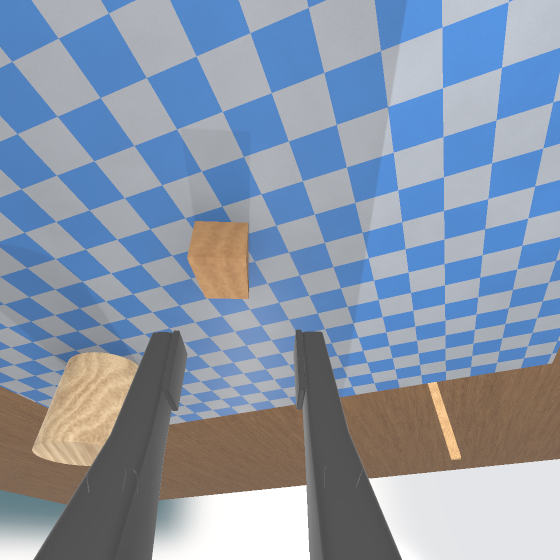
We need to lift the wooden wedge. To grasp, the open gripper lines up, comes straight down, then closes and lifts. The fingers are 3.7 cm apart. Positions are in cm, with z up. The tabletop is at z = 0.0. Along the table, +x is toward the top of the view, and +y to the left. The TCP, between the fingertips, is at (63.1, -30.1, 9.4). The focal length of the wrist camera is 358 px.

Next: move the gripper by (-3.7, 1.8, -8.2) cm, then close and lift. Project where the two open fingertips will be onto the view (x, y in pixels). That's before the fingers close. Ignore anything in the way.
(187, 252) and (253, 252)

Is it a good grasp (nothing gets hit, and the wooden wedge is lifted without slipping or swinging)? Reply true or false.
true

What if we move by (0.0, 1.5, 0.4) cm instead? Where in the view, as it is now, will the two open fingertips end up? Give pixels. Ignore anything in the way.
(137, 354) and (250, 353)

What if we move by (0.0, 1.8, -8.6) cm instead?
(174, 192) and (249, 192)

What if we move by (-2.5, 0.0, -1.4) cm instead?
(201, 344) and (291, 344)

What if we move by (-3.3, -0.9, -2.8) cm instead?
(227, 326) and (307, 326)
